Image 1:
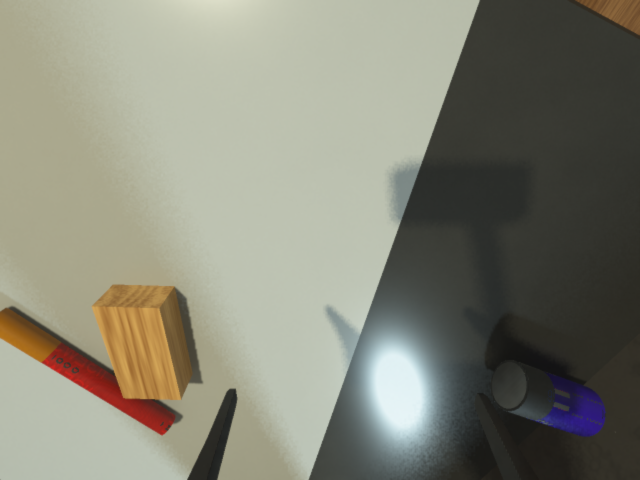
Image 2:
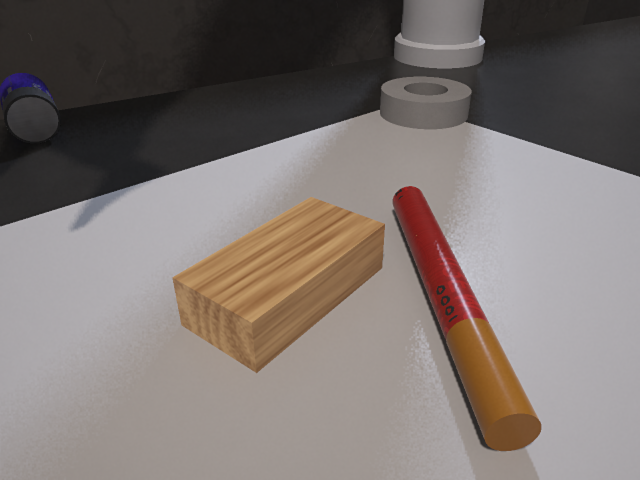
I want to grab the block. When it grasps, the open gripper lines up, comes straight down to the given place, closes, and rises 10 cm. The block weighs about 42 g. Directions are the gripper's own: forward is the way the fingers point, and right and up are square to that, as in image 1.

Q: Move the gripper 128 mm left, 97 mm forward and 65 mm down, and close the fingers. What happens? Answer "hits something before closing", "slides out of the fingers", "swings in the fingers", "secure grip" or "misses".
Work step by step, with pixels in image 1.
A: Open fingertips: [96, 336] and [214, 338]
Their height above the table: 2 mm
Way in: clear.
The fingers overlap it by 20 mm from their tips.
Width at the pads: 39 mm
Once gripped, the pads press on it head-on.
Weight: about 42 g
Center of mass: [148, 344], 2 mm horizontally from the middle of where it's gripped
The pads can hold that.
Answer: secure grip

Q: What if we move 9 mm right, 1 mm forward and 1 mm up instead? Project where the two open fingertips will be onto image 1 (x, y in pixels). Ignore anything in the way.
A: [263, 390] and [502, 394]

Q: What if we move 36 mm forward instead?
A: [256, 323] and [443, 326]
